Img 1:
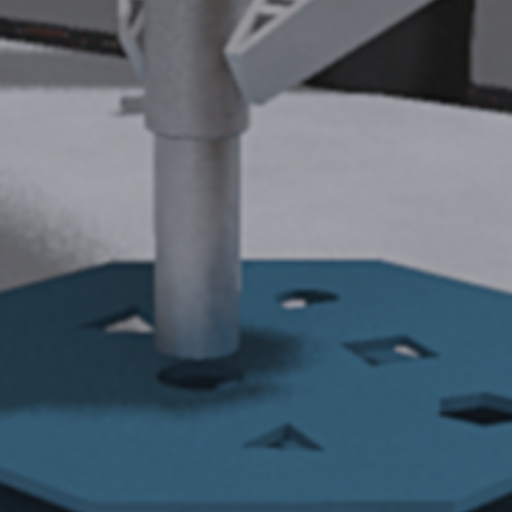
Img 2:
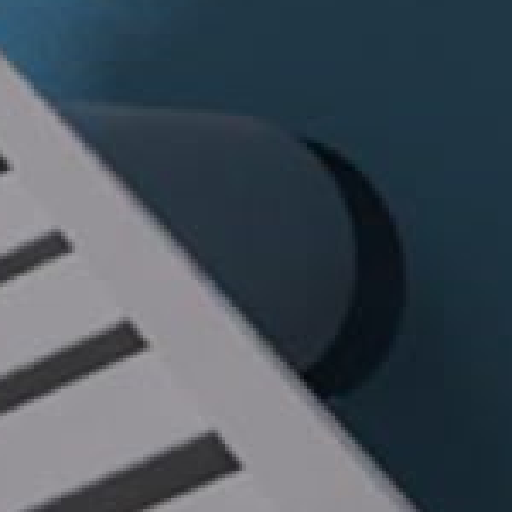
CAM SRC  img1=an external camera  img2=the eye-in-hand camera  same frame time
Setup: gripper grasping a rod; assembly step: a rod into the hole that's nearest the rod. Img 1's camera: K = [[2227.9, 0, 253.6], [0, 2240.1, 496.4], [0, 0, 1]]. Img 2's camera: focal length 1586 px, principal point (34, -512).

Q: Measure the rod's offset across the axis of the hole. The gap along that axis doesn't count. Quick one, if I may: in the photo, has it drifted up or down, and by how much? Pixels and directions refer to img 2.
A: Up, 1.7 mm
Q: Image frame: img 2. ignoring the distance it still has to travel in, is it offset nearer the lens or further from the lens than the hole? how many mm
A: further from the lens, 1.0 mm
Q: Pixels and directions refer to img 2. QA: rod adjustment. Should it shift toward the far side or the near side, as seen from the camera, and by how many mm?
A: Near side, 1.0 mm
